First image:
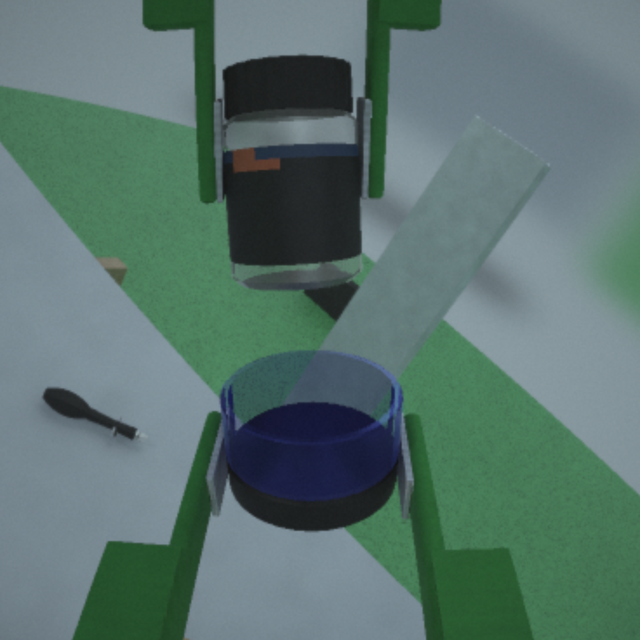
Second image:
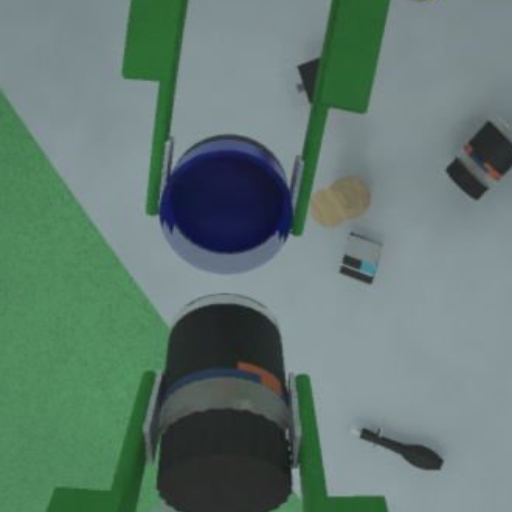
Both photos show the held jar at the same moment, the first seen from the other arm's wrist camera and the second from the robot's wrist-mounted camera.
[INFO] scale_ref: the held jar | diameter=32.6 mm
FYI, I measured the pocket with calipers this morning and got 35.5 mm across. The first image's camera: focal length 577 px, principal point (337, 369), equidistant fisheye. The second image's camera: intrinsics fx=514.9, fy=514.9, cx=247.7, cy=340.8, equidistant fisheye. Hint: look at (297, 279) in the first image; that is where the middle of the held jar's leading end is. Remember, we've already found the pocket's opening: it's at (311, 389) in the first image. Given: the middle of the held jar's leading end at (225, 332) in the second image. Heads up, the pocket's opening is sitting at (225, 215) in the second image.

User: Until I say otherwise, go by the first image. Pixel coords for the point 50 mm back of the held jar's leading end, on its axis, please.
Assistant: (287, 79)

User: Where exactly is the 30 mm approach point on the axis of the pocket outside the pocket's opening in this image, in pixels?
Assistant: (309, 253)

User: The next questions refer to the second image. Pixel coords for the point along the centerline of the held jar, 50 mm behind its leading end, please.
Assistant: (224, 480)

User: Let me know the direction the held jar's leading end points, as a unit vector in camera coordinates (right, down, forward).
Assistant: [-0.03, -0.69, 0.73]

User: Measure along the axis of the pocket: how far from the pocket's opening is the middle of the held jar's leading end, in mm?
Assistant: 13.9 mm

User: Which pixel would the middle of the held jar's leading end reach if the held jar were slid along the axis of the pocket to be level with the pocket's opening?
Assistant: (226, 308)

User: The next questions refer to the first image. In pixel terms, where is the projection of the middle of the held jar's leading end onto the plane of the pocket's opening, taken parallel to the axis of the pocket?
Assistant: (298, 329)

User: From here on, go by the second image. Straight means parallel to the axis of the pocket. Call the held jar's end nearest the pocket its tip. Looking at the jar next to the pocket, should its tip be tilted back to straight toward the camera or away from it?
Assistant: Its tip should be tilted back away from the camera.

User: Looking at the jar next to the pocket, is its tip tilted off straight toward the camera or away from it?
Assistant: Its tip is tilted off toward the camera.

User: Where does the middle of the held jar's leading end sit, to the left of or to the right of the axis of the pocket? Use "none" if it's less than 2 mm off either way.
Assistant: Right

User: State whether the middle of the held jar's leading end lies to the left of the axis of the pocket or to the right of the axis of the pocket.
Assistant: Right

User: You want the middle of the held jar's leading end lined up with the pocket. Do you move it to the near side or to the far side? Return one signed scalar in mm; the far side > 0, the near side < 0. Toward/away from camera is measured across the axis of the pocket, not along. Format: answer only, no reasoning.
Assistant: -31.2

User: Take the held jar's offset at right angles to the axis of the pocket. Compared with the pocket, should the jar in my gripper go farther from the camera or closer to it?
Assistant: It should go closer to the camera.

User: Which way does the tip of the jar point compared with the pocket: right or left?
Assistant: Left

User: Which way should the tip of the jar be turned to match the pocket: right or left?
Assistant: Right

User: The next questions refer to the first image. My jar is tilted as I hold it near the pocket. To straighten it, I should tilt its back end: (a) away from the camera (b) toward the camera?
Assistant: b
